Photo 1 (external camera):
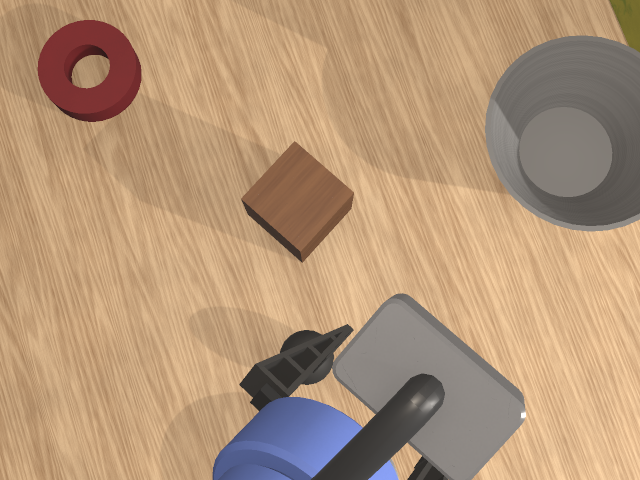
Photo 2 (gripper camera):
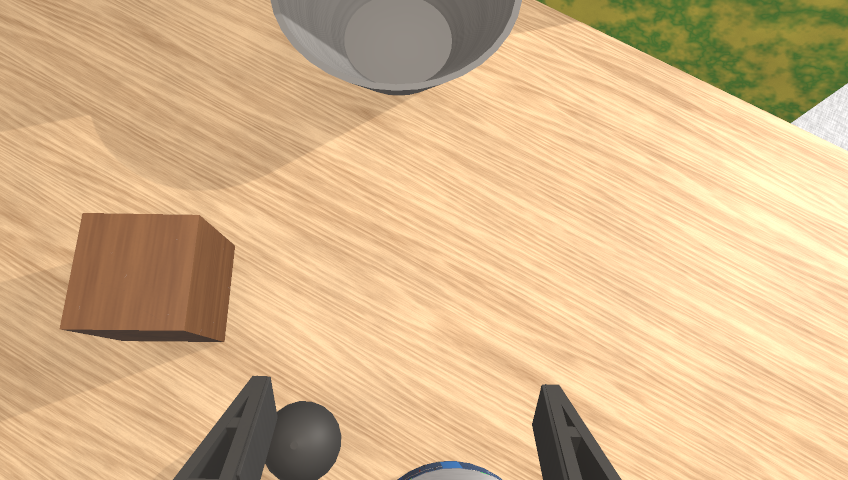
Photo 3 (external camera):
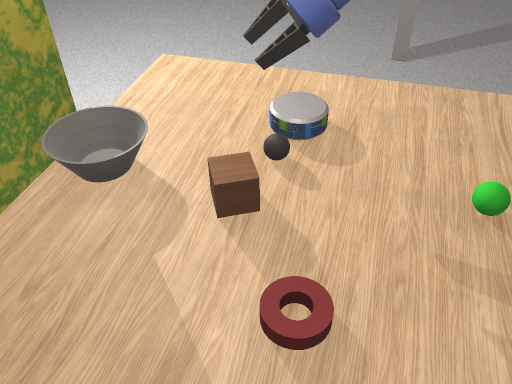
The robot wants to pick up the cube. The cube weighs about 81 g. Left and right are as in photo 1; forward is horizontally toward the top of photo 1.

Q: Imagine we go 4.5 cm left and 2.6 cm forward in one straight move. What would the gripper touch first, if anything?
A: Nothing
